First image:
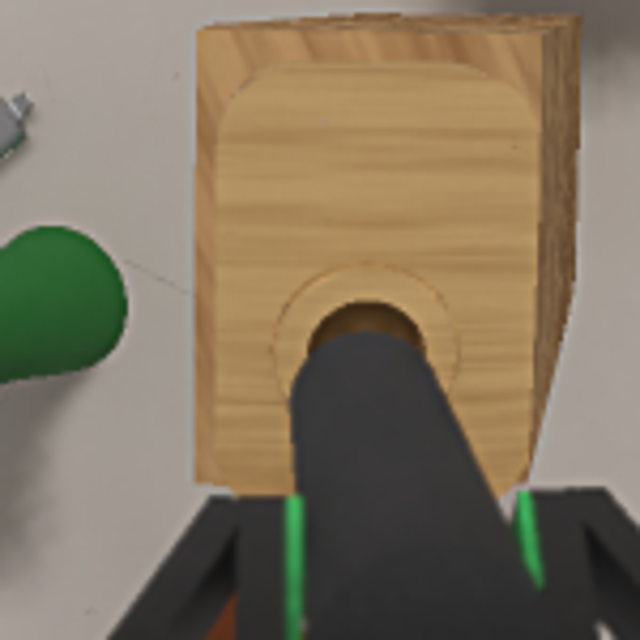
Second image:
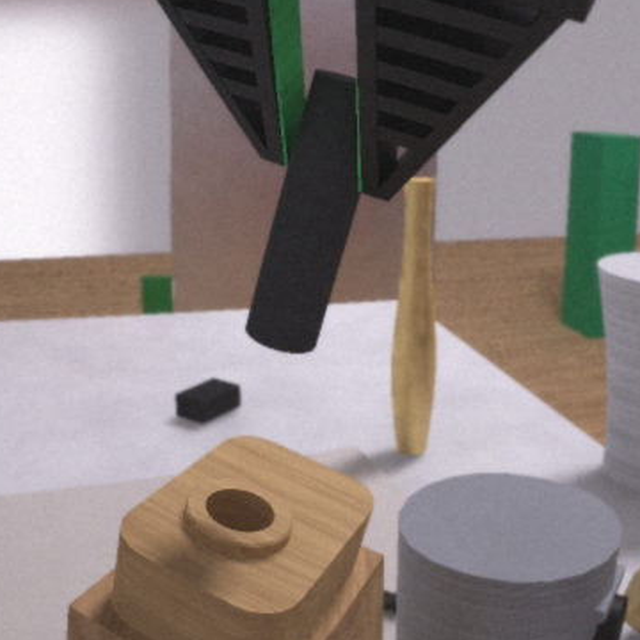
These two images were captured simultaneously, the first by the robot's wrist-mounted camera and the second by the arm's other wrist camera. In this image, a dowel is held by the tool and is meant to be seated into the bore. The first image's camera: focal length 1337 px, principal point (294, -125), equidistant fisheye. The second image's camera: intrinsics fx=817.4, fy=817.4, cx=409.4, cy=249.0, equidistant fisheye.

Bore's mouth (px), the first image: (366, 357)
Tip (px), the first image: (365, 404)
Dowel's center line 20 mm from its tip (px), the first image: (393, 507)
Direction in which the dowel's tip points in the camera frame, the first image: [-0.02, 0.10, 0.99]
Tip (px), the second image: (280, 336)
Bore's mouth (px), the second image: (240, 509)
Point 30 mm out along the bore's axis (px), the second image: (280, 337)
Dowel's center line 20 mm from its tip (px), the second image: (316, 206)
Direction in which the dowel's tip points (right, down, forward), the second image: [-0.29, 0.92, 0.26]
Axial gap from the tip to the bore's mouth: 28.1 mm
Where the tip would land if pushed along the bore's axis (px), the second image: (244, 492)
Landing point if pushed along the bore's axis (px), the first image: (347, 309)
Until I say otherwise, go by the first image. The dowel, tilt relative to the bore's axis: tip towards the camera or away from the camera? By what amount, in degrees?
1° away
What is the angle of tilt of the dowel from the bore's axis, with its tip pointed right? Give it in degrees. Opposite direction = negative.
-1
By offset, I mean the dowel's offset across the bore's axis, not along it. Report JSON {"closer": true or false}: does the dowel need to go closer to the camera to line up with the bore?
{"closer": false}
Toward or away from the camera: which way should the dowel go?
Away from the camera
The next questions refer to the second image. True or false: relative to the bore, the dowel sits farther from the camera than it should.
True
